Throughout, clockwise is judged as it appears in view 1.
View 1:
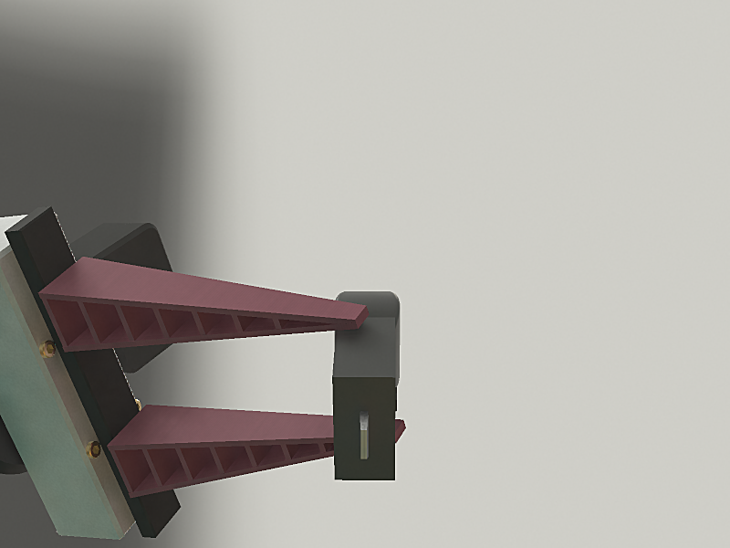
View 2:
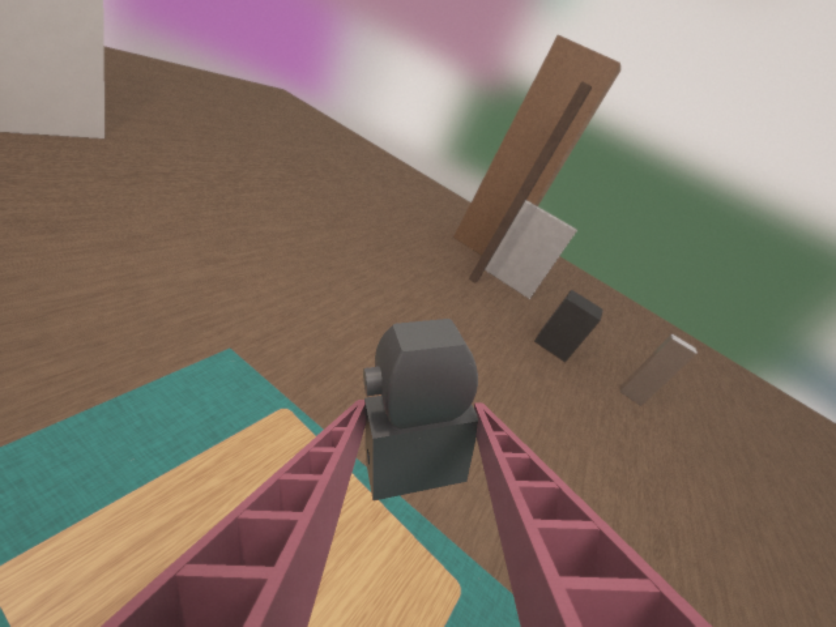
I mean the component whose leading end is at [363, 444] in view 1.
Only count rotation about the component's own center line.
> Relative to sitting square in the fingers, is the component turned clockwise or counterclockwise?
Clockwise
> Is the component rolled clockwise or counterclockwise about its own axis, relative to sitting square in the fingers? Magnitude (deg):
Clockwise, 16.0°
